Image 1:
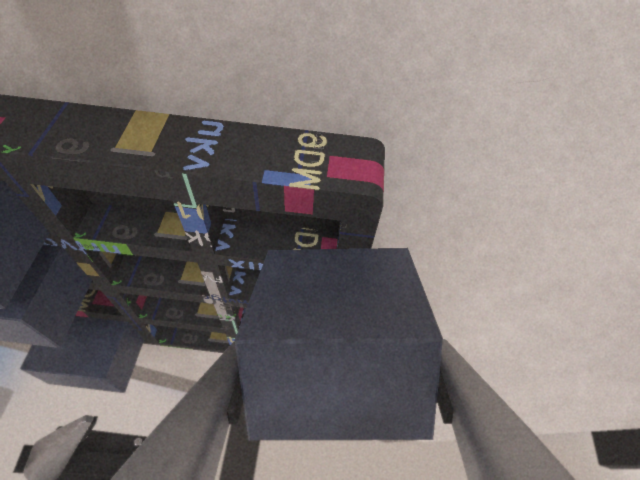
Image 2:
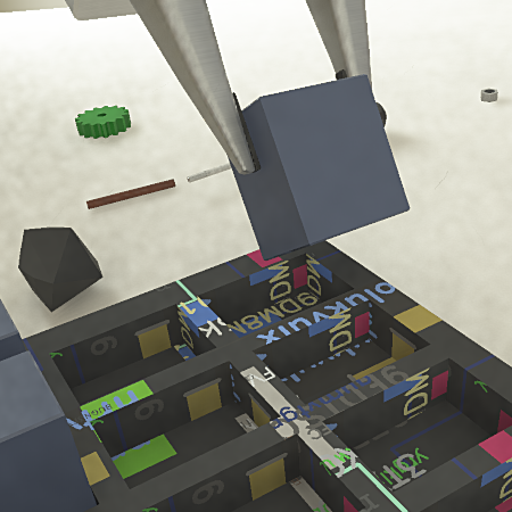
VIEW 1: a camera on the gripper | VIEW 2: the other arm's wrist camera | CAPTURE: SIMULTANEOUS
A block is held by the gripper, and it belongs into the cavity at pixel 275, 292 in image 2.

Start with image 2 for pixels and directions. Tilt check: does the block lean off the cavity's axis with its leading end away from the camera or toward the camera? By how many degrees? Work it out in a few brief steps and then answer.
If it were straight, the block would be seen about 60° from end-on
It's seen about 90° from end-on
Its rear end leans 90 - 60 = 30° away from the camera, so its leading end points toward the camera
Answer: Toward, 30°
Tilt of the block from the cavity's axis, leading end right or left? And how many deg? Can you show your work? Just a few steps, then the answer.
Leading end at [336, 236]
30 mm back along its center line: [309, 153]
If it were straight, that would be at [334, 155]
The difference has a component of 23.6 px left
At about 2.98 px/mm, that's 23.6 / 2.98 = 7.9 mm
Its rear end leans asin(7.9 / 30) = 15° that way, so its leading end points right
Answer: Right, 15°
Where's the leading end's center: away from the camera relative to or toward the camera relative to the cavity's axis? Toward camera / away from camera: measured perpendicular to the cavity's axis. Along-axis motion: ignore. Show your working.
Image 2: leading end at [336, 236], cavity at [275, 292]
Image 1: leading end at [338, 288], cavity at [272, 239]
Let g be the gap along the axis, d the offset away from image 2's camera, and s the offset to the right in image 2
s ≈ 23.0 mm
In image 2 it looks 17.5 mm out along the axis: 0.83 g + 0.55 d - 0.03 s = 17.5
In image 1 it looks 11.8 mm out along the axis: 0.84 g - 0.5 d + 0.2 s = 11.8
Solving: g = 14.9 mm, d = 10.6 mm
Answer: Away
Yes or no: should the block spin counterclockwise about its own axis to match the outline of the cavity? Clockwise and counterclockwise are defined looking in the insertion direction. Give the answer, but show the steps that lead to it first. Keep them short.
Across its leading end, its midline runs from [287, 253] to [382, 220]
Matched to the cavity, that would run from [283, 255] to [386, 218]
So it's rolled about 7° counterclockwise
Answer: No
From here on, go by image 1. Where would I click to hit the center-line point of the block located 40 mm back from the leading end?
[338, 367]
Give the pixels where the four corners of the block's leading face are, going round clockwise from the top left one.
[270, 251], [405, 248], [402, 323], [277, 324]
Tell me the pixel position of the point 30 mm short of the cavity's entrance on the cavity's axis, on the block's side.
[255, 317]
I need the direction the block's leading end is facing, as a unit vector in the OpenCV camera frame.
[0.02, -0.38, 0.92]
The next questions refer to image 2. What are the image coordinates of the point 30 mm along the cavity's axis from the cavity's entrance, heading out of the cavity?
[267, 216]
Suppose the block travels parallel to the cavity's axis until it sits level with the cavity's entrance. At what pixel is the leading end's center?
[337, 271]
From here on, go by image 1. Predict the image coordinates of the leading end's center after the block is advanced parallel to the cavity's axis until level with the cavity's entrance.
[342, 251]
